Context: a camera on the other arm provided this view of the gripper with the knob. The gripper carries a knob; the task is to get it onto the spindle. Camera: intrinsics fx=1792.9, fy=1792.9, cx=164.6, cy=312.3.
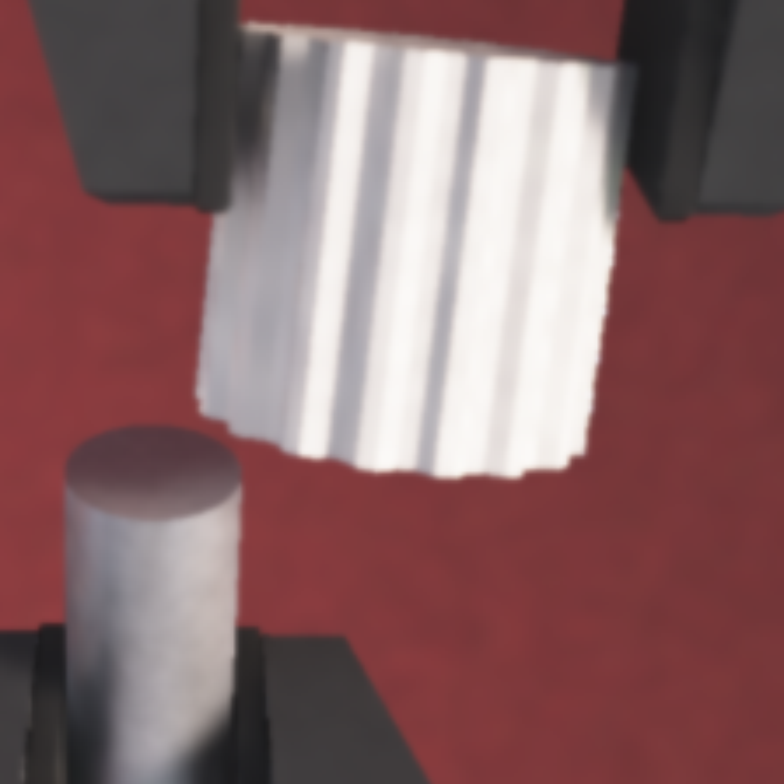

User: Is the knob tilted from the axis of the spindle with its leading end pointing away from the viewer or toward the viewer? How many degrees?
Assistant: Toward, 17 degrees
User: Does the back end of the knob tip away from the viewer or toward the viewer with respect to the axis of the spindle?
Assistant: Away
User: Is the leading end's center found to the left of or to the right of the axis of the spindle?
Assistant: Right
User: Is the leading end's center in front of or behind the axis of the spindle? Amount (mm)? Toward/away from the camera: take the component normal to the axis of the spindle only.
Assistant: In front, 2.7 mm
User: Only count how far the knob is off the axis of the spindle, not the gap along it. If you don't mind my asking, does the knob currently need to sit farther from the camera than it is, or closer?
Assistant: farther
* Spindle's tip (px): (153, 470)
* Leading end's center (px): (387, 418)
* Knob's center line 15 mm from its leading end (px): (432, 52)
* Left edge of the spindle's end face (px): (64, 465)
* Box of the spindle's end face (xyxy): [64, 424, 241, 521]
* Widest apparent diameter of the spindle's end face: 177 px
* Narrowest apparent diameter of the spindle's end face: 96 px
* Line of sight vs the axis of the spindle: 57 degrees
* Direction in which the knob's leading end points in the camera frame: [-0.09, 0.98, 0.20]
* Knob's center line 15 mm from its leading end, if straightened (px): (417, 74)
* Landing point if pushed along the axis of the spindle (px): (378, 518)
